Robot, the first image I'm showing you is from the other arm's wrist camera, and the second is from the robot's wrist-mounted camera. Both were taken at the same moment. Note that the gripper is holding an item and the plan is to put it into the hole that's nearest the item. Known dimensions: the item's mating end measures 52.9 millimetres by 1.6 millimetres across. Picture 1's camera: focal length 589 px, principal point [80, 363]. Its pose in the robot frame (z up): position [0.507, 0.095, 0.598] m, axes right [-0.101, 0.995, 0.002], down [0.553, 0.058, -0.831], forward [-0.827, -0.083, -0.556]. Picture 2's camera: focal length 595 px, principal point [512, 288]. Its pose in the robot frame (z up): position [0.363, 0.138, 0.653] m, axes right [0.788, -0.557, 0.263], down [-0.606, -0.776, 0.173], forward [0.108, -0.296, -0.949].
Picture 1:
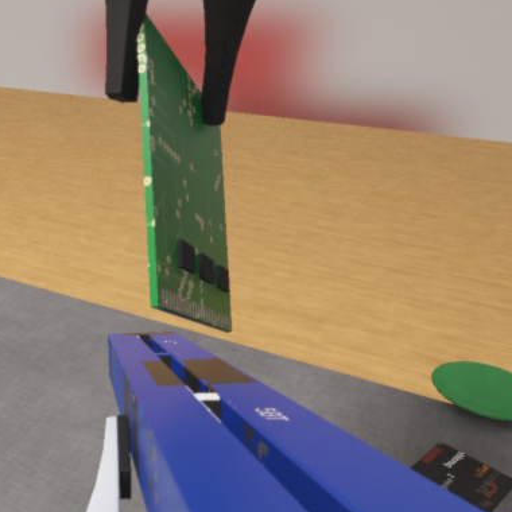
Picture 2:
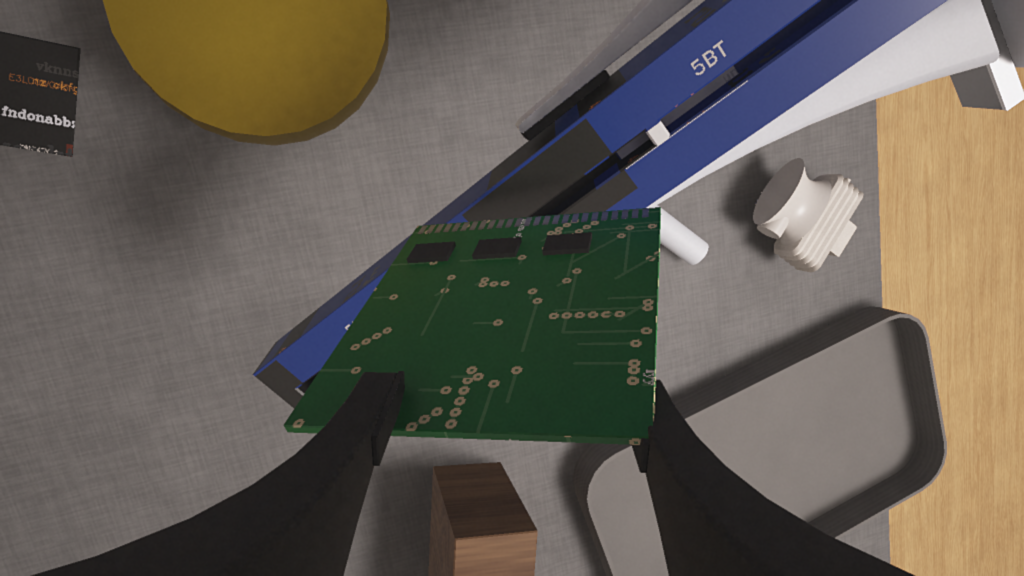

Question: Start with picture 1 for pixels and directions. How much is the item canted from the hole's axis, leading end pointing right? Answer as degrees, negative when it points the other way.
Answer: 2
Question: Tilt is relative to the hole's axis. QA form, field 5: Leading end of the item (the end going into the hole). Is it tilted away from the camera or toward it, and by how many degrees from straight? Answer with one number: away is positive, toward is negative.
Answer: -12°
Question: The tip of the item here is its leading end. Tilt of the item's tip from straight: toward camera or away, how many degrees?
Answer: Toward, 12°
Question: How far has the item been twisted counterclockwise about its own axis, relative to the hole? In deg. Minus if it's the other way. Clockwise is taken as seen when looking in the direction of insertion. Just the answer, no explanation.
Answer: -29
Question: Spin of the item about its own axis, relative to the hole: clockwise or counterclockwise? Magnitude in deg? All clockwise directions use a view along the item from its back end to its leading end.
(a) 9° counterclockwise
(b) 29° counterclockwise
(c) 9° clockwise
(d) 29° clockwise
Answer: d
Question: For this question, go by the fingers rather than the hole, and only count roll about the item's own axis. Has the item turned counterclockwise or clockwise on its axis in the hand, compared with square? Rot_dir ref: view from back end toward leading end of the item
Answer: counterclockwise
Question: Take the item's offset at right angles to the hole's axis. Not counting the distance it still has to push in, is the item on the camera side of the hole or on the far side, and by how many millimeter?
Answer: On the far side, 1.6 mm.
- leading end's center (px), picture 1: [198, 322]
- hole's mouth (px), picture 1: [181, 369]
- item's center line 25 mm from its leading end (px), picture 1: [192, 214]
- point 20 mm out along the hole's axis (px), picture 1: [179, 281]
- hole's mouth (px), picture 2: [547, 213]
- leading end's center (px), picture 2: [532, 219]
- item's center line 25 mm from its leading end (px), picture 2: [506, 288]
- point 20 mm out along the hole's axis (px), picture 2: [548, 250]
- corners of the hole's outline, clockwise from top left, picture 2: [453, 273], [645, 131], [654, 145], [463, 283]
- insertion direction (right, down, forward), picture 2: [0.05, -0.48, 0.88]
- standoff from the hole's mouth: 10.7 mm
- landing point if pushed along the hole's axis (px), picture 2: [533, 202]
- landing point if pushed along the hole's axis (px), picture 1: [198, 368]
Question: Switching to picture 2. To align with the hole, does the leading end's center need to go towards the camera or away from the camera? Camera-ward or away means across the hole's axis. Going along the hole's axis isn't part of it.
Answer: away
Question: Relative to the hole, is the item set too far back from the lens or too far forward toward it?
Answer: Too far forward toward the lens, 2.7 mm.
